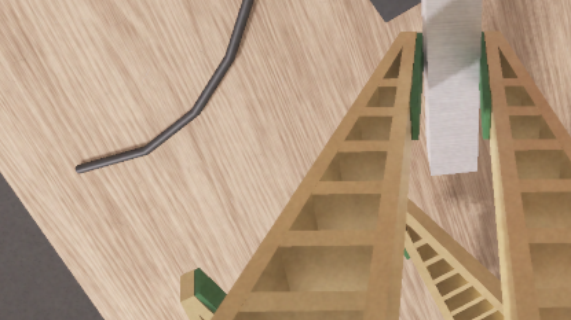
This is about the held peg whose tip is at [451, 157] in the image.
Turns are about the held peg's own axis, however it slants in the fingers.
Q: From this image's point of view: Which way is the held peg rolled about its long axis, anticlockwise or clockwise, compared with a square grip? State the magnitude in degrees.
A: anticlockwise, 7.4°
